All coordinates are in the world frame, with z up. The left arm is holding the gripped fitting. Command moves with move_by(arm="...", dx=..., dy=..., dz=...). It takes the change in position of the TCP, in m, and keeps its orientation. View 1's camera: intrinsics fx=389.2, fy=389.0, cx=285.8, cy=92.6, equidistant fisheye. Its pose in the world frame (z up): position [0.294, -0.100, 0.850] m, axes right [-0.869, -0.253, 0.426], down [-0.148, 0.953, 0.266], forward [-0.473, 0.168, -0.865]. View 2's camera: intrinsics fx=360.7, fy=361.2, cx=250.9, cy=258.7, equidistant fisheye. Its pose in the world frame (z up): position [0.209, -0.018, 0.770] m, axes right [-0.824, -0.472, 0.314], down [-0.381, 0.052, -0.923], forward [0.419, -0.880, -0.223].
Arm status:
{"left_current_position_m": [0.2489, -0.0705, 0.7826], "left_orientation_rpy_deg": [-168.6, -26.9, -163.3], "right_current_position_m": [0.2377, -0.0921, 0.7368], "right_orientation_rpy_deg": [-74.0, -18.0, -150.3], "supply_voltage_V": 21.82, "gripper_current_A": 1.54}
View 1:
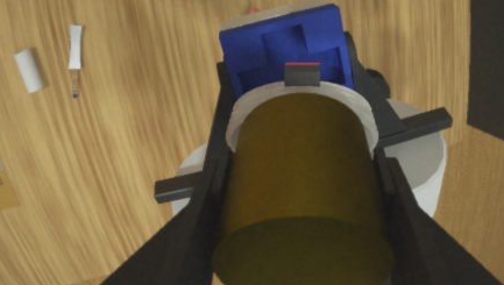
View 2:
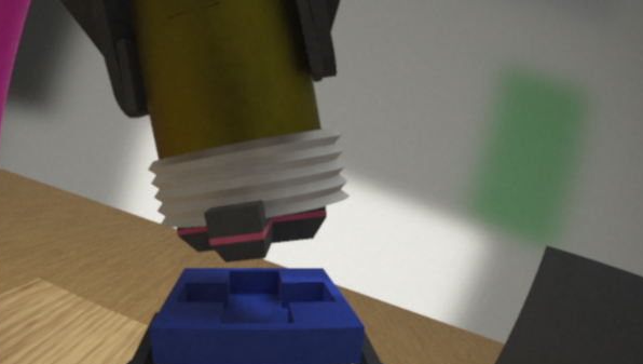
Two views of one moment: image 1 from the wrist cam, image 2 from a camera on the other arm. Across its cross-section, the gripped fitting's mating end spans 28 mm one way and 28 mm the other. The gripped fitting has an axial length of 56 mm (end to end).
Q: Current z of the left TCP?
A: 0.7826 m
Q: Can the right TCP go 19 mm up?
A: move_by(arm="right", dx=0.0000, dy=0.0000, dz=0.0190)
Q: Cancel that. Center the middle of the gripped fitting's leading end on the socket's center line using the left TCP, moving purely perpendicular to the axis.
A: move_by(arm="left", dx=0.0017, dy=-0.0026, dz=0.0000)
